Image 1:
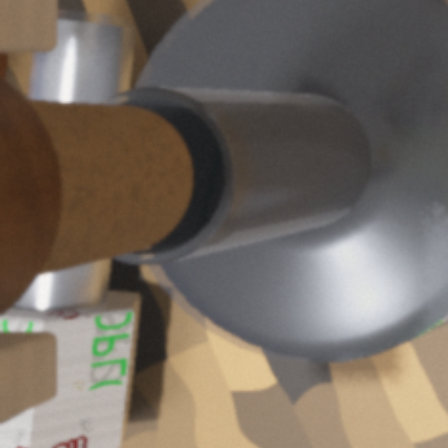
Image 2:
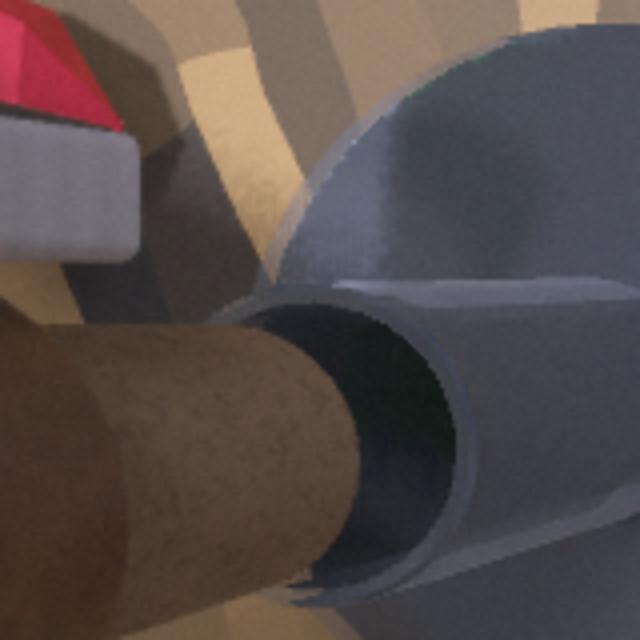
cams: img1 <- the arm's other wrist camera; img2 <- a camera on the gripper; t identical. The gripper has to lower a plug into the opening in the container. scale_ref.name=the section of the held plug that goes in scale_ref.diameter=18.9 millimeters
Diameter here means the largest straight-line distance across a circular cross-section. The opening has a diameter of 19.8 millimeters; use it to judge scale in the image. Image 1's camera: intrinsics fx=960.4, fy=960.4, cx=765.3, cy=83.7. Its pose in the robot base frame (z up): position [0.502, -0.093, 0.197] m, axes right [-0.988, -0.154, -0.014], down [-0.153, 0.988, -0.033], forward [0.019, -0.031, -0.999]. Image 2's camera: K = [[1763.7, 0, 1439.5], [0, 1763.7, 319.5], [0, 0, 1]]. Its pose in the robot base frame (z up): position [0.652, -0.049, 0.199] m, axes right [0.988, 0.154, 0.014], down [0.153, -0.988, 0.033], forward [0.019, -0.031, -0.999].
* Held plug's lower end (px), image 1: [119, 179]
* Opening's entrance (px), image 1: [147, 176]
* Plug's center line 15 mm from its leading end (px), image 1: [19, 188]
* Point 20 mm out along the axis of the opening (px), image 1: [21, 187]
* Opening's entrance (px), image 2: [310, 447]
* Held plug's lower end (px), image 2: [222, 459]
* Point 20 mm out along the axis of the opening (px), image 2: [91, 484]
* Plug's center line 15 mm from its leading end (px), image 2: [41, 489]
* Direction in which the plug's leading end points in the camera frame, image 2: [-0.01, -0.03, 1.00]
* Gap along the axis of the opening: 7 mm
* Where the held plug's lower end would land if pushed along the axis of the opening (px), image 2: [291, 448]
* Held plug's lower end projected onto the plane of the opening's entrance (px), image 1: [157, 175]
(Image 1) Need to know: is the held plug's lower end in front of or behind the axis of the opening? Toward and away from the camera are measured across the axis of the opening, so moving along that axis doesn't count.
In front
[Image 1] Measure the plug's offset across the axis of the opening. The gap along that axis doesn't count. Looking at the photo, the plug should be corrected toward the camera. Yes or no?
No
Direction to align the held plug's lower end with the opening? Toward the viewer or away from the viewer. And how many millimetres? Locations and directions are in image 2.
Toward, 1 mm
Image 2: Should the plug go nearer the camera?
Yes
